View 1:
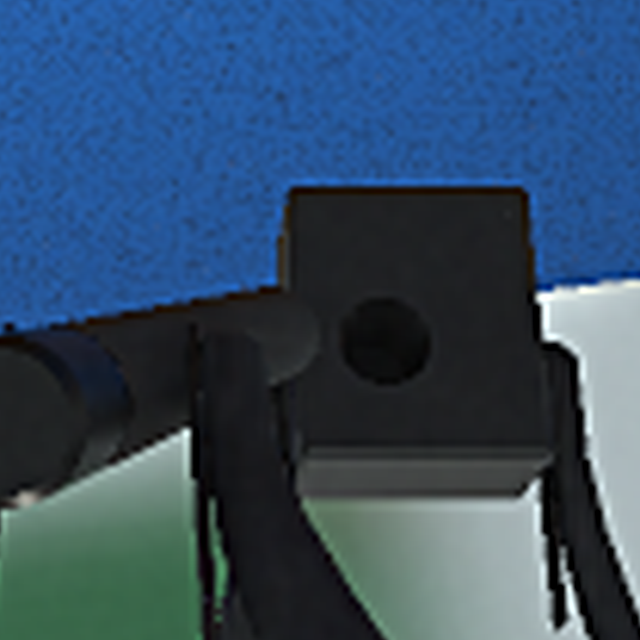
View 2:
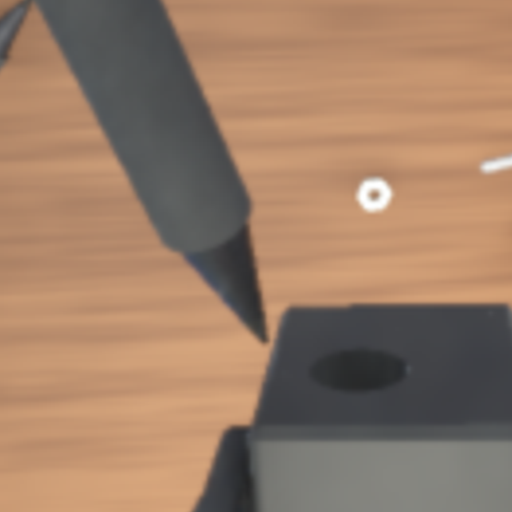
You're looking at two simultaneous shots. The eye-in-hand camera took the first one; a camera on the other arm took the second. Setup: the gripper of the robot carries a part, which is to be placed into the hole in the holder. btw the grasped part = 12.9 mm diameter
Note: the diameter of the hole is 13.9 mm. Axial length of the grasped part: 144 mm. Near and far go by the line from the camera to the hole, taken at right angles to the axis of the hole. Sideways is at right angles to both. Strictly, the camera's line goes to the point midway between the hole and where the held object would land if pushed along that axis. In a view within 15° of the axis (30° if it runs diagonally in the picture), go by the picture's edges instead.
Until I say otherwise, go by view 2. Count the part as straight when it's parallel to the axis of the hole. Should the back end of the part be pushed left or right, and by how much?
Right, 16°

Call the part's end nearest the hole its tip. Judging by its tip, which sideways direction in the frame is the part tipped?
Right

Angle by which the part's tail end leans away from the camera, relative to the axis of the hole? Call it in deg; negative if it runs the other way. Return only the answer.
-20

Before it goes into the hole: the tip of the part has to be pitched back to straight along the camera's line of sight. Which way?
Toward the lens

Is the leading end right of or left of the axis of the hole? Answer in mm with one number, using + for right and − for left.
-13.1

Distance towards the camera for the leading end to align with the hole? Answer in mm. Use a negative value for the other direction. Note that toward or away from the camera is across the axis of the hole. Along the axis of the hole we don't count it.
2.6

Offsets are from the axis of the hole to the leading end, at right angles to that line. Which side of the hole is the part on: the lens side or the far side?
the far side
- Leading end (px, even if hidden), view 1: (298, 324)
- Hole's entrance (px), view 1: (384, 340)
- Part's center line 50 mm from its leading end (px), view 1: (236, 344)
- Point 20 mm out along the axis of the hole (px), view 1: (401, 295)
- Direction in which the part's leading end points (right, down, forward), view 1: [0.30, 0.06, 0.95]
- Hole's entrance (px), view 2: (358, 369)
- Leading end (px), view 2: (264, 341)
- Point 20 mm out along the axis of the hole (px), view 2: (354, 234)
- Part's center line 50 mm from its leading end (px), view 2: (120, 43)
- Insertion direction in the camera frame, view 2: [0.03, 0.94, 0.34]
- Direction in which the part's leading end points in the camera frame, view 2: [0.29, 0.72, 0.63]
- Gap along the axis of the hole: 4.0 mm
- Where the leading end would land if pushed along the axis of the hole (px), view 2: (266, 366)
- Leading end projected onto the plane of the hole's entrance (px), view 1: (296, 333)

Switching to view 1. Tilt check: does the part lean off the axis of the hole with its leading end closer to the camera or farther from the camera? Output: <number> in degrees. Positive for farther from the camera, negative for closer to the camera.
25
